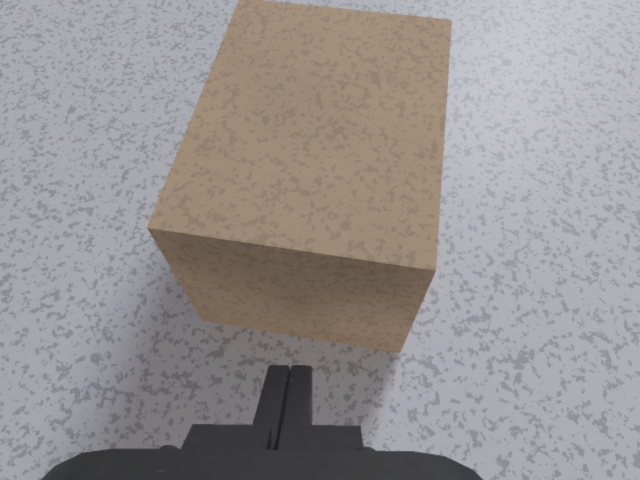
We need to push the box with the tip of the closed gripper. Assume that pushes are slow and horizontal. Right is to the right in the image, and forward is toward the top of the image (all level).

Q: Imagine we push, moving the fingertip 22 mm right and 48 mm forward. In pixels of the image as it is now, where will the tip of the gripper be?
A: (360, 248)

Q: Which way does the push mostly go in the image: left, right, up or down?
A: up

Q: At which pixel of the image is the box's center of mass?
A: (320, 177)

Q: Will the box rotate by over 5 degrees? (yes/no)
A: yes

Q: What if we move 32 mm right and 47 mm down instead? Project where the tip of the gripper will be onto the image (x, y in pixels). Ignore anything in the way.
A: (383, 422)
